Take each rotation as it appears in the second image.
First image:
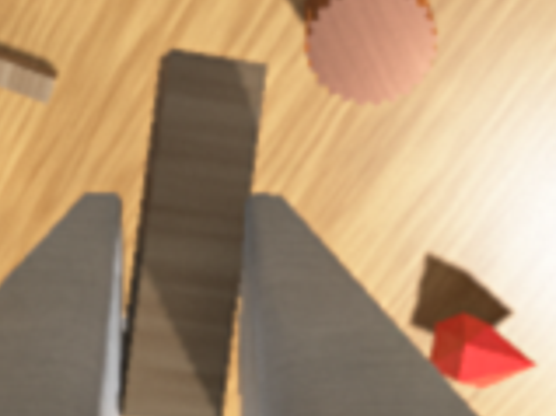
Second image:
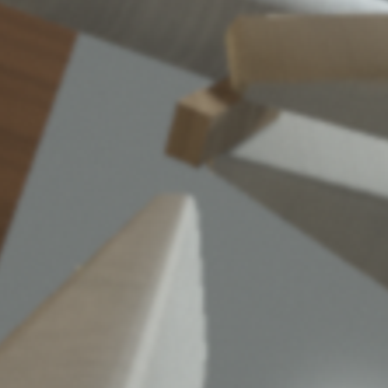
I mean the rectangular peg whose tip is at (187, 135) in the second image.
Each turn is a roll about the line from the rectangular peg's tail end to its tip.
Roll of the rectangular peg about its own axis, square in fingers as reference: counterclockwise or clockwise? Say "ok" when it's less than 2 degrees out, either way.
counterclockwise
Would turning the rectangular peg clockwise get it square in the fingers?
yes
